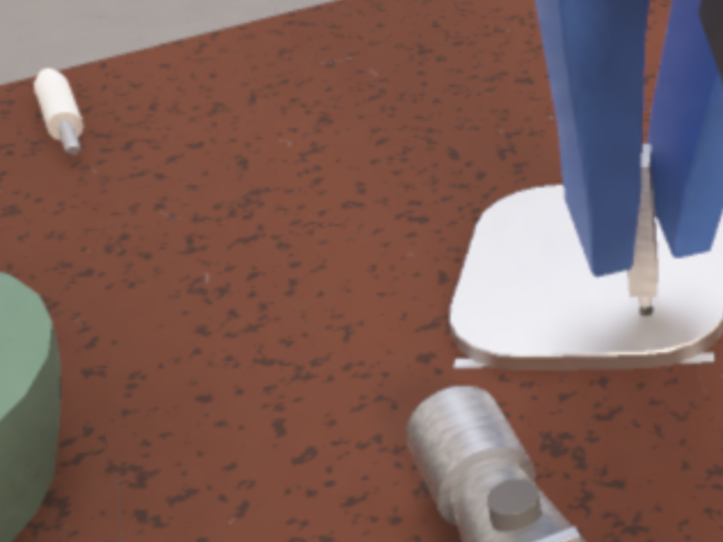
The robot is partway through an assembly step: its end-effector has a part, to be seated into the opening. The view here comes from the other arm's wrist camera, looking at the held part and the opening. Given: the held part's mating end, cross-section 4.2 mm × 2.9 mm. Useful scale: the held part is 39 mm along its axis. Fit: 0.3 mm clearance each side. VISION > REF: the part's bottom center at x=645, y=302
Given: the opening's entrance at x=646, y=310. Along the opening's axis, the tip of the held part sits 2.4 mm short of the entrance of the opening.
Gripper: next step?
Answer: It's lined up and straight, so guide it straight in.
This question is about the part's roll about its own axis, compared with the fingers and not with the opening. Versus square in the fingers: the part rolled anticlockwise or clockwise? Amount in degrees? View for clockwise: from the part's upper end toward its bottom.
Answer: Unclear from this view: somewhere between 55° clockwise and 3° clockwise. A closer look or another angle would help.
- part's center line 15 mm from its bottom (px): x=641, y=248
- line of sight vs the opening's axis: 55°
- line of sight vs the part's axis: 55°
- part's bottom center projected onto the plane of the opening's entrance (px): x=646, y=310
